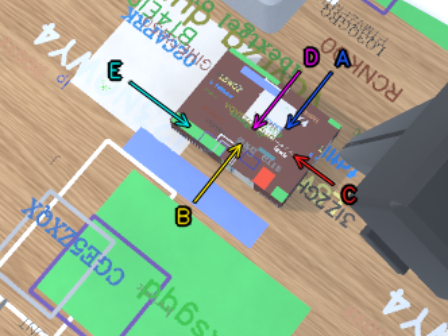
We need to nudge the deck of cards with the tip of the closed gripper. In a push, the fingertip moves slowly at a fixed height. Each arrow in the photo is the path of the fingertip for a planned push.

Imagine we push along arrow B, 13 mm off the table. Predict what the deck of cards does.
It slides along with almost no turn.
